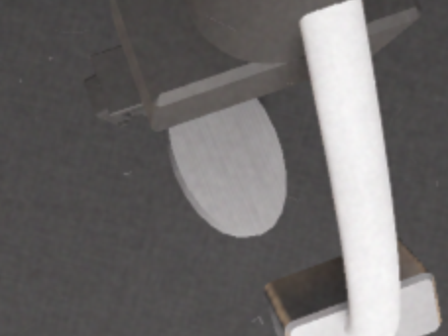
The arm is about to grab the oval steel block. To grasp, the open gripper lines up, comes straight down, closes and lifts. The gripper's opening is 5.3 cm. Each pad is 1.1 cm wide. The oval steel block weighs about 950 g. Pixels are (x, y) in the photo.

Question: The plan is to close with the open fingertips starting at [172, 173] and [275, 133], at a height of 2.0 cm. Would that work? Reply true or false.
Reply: true
